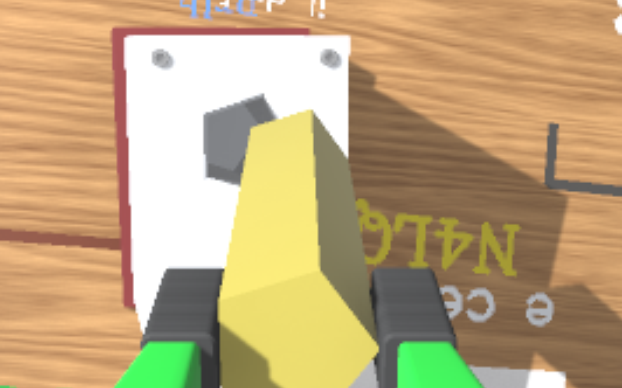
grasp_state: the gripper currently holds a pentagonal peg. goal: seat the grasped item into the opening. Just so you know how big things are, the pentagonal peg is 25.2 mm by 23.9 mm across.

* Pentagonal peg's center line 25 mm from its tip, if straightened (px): (317, 169)
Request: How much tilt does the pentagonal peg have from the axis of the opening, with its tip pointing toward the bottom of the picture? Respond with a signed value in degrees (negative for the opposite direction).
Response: -9
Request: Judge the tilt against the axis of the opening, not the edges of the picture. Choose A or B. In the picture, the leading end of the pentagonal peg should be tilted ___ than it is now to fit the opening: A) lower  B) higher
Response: A
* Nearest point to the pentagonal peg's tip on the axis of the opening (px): (259, 152)
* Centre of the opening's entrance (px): (249, 146)
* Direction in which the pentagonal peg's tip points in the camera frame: [0.00, -0.36, 0.93]
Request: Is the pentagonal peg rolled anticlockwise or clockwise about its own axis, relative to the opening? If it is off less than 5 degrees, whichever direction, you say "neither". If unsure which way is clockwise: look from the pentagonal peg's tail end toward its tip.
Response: neither
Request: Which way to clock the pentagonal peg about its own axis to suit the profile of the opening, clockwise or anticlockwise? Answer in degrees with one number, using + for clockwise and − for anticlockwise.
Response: 1
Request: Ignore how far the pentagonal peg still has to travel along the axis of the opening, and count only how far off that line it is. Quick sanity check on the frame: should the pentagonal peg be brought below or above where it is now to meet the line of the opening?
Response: Above
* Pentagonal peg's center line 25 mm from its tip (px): (294, 186)
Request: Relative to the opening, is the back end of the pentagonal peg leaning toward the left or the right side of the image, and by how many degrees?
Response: Toward the left side, 12 degrees
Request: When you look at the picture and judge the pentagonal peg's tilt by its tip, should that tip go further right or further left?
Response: The tip should go further left.
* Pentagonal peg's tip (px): (294, 158)
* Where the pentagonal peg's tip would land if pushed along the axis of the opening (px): (282, 152)
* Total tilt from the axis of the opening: 15 degrees
